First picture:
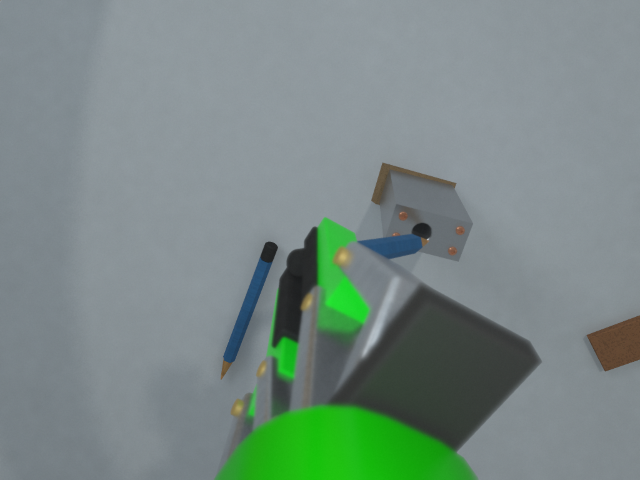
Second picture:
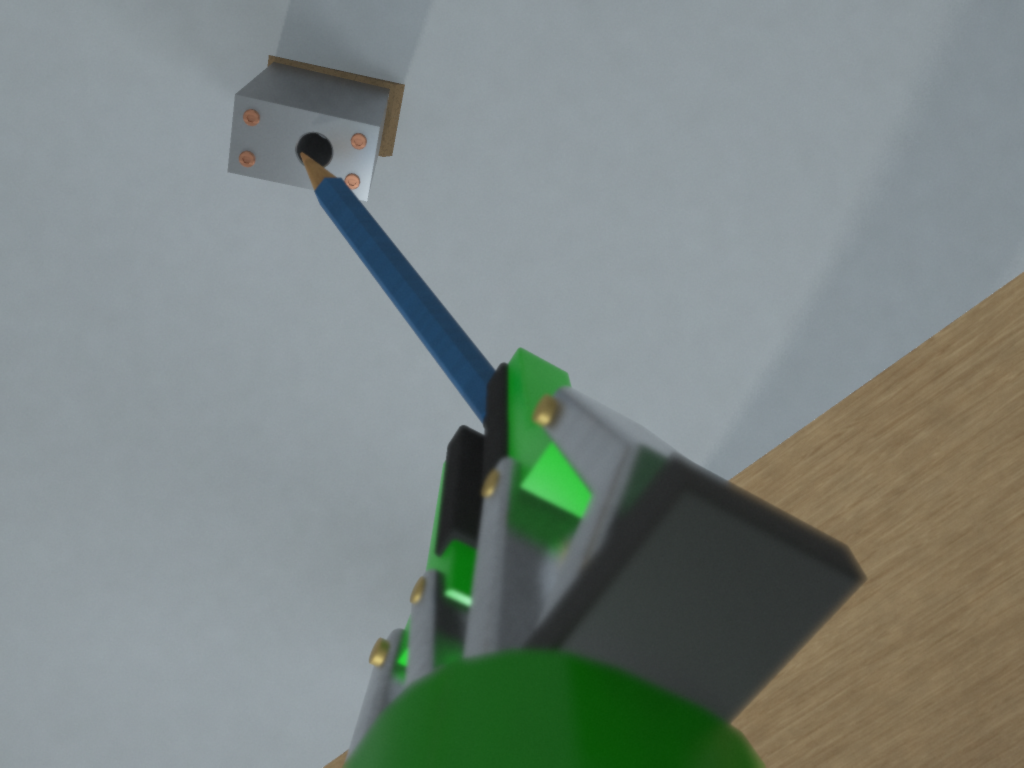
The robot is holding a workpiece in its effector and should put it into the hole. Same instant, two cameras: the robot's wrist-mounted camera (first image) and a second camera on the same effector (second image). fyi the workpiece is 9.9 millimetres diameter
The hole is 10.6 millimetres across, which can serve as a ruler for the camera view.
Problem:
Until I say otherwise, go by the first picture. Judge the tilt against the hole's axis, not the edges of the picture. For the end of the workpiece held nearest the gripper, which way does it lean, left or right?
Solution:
left
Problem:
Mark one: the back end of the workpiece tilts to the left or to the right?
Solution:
left
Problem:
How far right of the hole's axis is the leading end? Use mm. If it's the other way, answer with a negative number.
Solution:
1.9
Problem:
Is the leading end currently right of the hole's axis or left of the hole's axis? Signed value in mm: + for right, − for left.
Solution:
1.9
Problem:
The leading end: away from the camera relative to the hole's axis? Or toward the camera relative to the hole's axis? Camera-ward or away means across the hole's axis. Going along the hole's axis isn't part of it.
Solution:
away
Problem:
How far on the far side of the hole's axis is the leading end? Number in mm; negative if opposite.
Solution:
1.9
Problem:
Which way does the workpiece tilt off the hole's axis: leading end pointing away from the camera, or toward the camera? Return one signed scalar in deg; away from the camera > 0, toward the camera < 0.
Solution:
25.9
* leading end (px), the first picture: (428, 241)
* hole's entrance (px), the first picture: (421, 232)
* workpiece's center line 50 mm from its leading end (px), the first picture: (392, 247)
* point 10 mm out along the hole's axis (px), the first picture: (423, 239)
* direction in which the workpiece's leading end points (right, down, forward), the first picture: [0.51, -0.05, 0.86]
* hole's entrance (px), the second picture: (314, 150)
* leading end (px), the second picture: (301, 153)
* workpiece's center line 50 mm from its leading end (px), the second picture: (371, 244)
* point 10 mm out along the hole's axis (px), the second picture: (310, 158)
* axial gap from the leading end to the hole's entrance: 9.1 mm
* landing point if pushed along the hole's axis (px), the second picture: (305, 147)
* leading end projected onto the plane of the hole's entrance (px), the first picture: (426, 234)
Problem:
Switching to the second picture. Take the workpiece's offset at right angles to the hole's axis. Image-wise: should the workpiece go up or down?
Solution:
Down
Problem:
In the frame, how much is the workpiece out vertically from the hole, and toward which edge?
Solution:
1.2 mm, toward the top edge
